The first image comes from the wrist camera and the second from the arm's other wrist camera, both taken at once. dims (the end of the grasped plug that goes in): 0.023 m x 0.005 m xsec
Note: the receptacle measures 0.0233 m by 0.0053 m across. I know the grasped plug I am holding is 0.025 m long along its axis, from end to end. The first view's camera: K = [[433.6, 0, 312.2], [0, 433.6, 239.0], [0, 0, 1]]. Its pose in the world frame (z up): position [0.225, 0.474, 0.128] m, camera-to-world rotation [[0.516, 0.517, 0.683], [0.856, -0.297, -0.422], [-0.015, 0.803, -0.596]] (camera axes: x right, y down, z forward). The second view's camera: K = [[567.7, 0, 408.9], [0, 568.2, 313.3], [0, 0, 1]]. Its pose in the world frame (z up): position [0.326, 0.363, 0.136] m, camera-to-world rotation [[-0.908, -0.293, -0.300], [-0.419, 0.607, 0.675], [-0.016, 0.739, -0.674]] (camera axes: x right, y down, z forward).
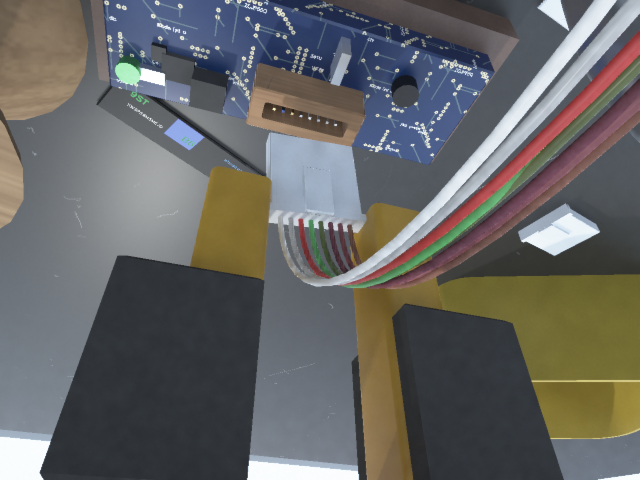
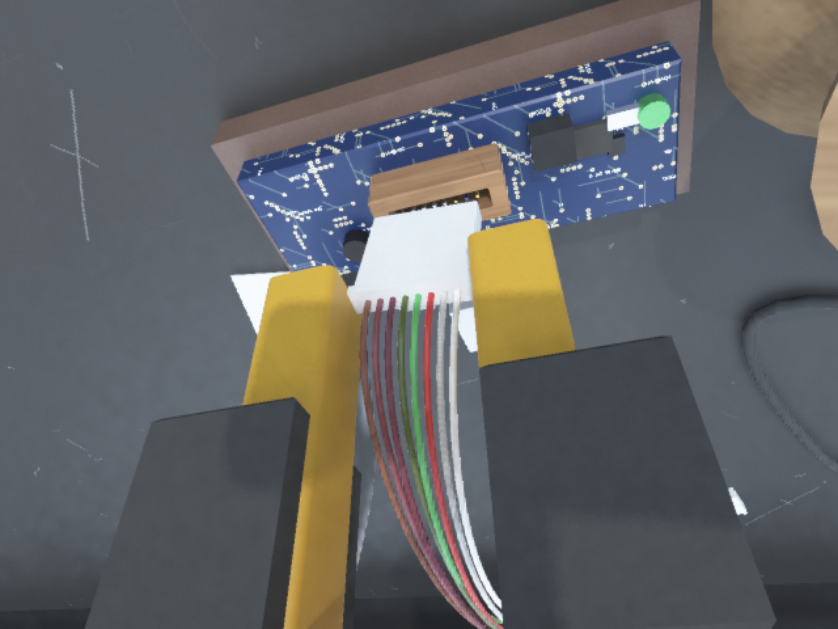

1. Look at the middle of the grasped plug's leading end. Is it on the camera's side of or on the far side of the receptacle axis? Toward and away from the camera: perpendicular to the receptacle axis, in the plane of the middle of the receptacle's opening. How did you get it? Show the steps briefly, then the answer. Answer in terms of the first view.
The first view: leading end at (309, 145), receptacle at (305, 120)
The second view: leading end at (427, 218), receptacle at (440, 209)
Let g be the gap along the axis, d the offset away from the first view's camera, and s the offset to the right in the first view
s ≈ 1.4 mm
In the first view it looks 6.4 mm out along the axis: 0.62 g + 0.79 d - 0.01 s = 6.4
In the second view it looks 1.7 mm out along the axis: 0.61 g - 0.7 d + 0.38 s = 1.7
Solving: g = 5.9 mm, d = 3.5 mm
Answer: Far side

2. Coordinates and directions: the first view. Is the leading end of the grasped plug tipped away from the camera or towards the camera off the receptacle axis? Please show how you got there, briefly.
If it were straight, the grasped plug would be seen about 41° from end-on
It's seen about 47° from end-on
Its tail end leans 47 - 41 = 6° away from the camera, so its leading end points towards the camera
Answer: Towards

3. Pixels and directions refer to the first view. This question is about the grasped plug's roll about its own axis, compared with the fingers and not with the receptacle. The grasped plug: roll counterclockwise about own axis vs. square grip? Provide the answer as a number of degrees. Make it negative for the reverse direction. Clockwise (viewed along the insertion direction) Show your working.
Across its leading end, its midline runs from (267, 138) to (349, 152)
Square in the fingers, that would run from (267, 138) to (349, 152)
So it's rolled about 0°
Answer: 0

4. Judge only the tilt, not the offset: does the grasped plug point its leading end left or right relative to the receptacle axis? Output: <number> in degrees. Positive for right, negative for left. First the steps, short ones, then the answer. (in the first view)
Leading end at (309, 145)
20 mm back along its center line: (314, 205)
If it were straight, that would be at (307, 201)
The difference has a component of 6.9 px right
At about 4.1 px/mm, that's 6.9 / 4.1 = 1.7 mm
Its tail end leans asin(1.7 / 20) = 5° that way, so its leading end points left
Answer: -5
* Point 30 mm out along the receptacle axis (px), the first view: (301, 204)
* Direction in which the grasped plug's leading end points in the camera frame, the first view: [-0.07, -0.86, 0.51]
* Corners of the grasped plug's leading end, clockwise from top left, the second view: (373, 217), (477, 199), (482, 219), (381, 235)
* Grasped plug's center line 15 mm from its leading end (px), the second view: (418, 263)
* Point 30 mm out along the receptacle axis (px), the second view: (443, 306)
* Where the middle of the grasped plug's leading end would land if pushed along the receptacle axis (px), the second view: (427, 201)
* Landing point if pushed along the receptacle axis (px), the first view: (309, 130)

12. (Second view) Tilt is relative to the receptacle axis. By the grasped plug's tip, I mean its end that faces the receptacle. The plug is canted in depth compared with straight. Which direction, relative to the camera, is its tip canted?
Away from the camera

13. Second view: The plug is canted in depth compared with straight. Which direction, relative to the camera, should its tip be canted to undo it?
Toward the camera

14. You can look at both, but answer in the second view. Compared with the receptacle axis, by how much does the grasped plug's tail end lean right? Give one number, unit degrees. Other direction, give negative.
-7

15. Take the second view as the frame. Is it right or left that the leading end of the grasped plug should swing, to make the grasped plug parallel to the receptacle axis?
Left
